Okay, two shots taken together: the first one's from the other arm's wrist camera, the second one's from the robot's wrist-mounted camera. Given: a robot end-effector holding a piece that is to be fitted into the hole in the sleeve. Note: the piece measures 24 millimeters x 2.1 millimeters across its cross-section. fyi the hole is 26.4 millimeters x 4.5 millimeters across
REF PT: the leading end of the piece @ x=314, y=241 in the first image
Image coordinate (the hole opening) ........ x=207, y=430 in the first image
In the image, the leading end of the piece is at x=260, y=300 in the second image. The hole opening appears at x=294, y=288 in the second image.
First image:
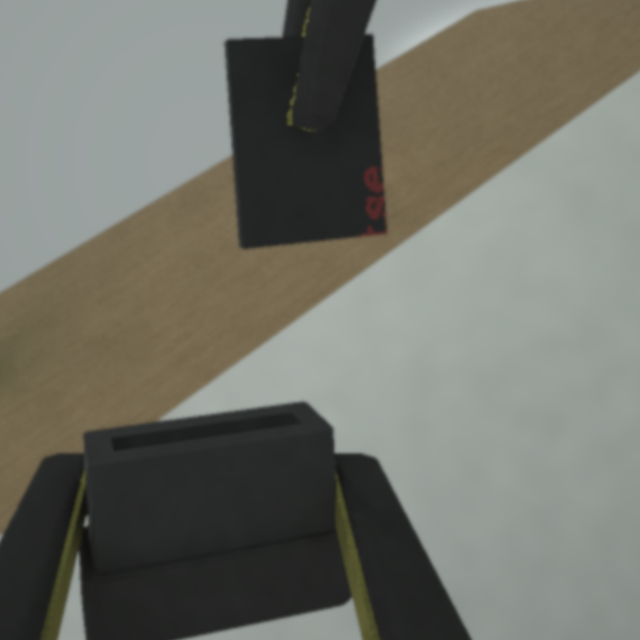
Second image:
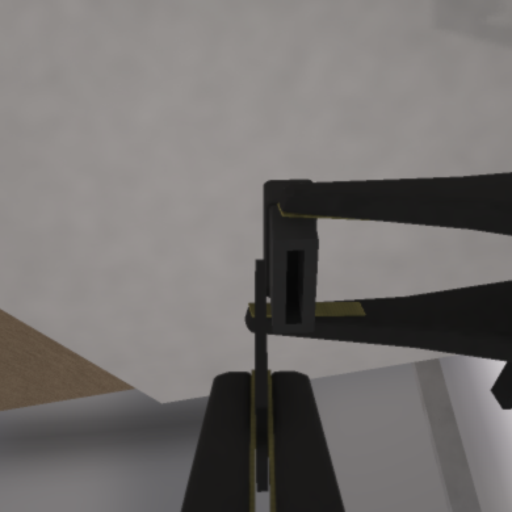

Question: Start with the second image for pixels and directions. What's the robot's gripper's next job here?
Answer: Move the piece 8.1 mm right and 21.4 mm away from the camera. Then slide it straight in.

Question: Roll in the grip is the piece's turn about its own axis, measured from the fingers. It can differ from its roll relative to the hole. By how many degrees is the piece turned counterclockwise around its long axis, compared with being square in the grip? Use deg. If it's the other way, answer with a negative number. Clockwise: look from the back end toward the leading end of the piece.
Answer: 0
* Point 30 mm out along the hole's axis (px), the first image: x=196, y=215
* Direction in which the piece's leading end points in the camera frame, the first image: [0.07, 1.00, 0.01]
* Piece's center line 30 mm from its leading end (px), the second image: x=262, y=440
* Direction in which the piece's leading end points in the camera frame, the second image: [-0.01, -0.51, 0.86]
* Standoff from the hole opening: 23.5 mm
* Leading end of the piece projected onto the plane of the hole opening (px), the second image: x=257, y=227
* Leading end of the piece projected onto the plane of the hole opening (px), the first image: x=320, y=388

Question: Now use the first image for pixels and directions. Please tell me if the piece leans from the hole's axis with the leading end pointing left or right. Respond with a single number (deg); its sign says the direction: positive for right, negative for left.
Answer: 2

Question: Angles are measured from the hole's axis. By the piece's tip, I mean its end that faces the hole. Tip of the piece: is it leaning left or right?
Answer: Right.
